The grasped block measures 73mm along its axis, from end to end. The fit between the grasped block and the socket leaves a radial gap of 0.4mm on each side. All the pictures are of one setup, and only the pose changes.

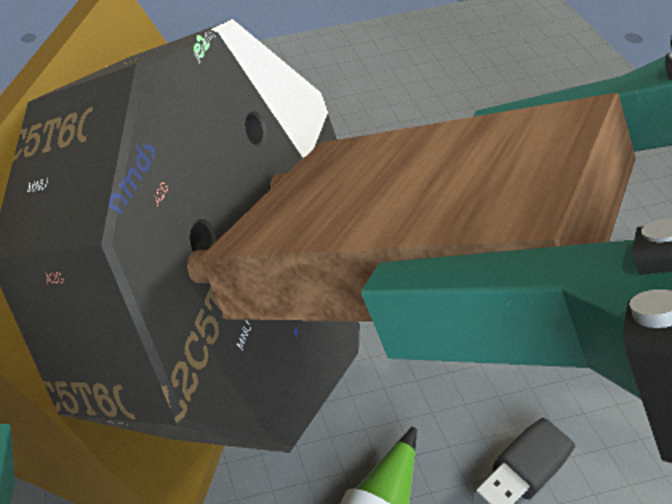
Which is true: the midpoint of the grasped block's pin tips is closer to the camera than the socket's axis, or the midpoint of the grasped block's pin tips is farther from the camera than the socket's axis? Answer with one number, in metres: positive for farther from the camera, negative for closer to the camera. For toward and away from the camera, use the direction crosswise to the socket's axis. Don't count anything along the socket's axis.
-0.0014
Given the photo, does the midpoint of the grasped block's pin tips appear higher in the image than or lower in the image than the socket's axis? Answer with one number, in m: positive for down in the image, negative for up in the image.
+0.0101

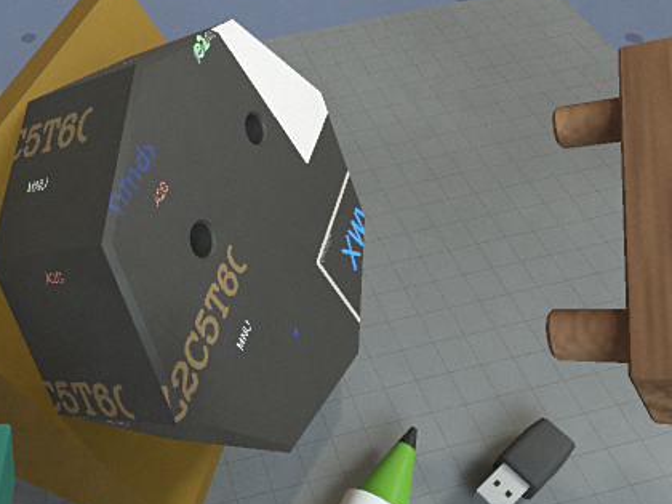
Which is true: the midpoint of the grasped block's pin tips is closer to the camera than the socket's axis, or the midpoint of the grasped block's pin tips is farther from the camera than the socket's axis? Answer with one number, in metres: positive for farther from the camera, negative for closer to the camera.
-0.0172
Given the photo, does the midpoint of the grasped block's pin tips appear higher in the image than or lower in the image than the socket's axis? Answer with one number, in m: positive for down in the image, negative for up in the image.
+0.0154

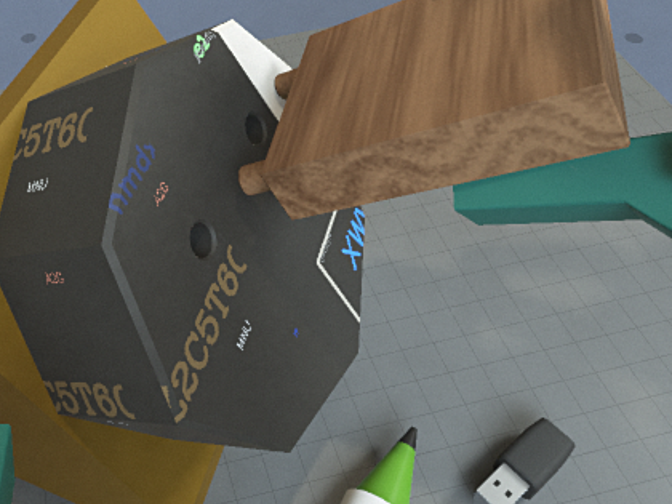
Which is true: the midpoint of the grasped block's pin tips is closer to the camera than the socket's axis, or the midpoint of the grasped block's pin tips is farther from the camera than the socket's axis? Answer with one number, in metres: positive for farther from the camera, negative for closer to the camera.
+0.0129
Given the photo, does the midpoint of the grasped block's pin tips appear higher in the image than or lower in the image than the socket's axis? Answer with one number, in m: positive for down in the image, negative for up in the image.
-0.0098

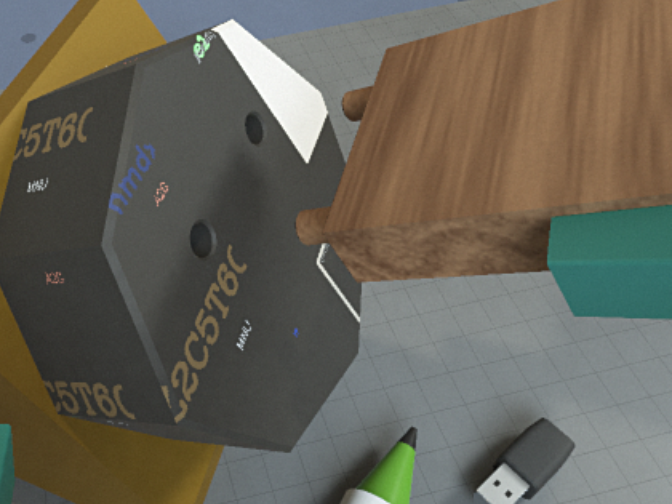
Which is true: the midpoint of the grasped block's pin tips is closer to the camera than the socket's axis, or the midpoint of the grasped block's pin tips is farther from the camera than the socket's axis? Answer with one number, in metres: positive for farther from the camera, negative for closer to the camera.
0.0000
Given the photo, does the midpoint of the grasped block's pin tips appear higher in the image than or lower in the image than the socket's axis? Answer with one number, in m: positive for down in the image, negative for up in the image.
0.0000

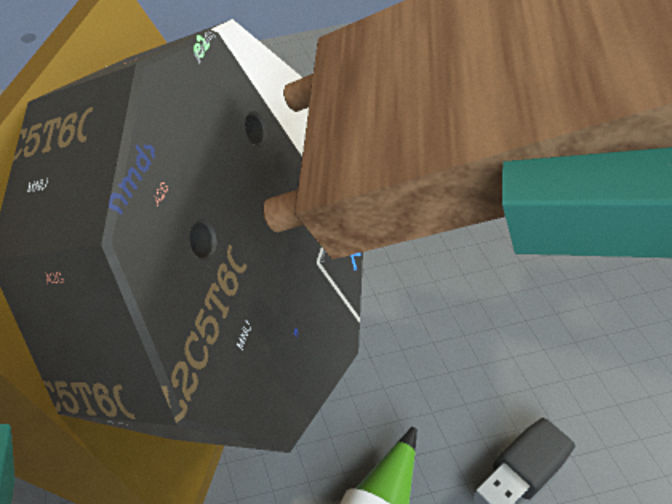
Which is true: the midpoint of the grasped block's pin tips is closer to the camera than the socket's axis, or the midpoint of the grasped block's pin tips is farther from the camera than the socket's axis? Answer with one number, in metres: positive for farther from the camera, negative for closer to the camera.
-0.0033
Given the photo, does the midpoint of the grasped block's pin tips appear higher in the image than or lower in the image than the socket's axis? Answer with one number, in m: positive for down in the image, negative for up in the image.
-0.0039

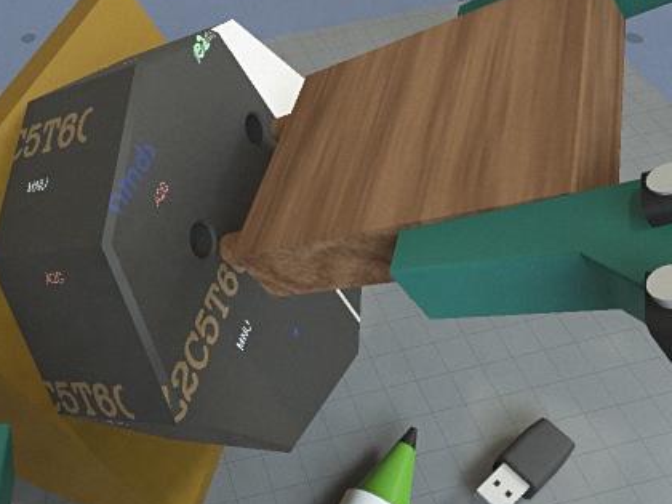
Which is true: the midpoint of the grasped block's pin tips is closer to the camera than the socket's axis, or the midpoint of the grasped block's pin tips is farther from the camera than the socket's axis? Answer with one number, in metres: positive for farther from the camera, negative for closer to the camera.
+0.0019
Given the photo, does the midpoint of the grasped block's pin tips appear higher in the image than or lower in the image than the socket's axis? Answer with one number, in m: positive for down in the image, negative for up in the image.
+0.0024
